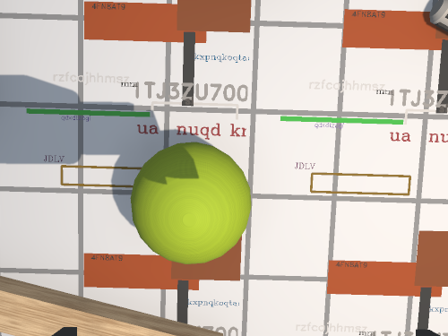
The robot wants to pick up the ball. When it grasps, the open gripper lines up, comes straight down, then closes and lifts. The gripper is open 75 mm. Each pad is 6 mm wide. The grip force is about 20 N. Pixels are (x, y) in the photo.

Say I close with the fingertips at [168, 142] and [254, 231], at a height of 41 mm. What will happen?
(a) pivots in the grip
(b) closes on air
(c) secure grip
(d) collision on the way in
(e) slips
c
